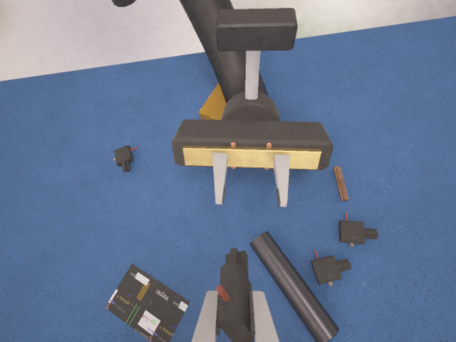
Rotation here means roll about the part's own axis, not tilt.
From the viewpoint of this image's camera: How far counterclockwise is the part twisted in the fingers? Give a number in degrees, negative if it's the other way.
18.7
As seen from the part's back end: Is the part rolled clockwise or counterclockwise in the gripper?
Counterclockwise
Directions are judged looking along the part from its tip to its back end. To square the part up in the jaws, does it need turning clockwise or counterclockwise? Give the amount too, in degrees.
Counterclockwise, 18.7°
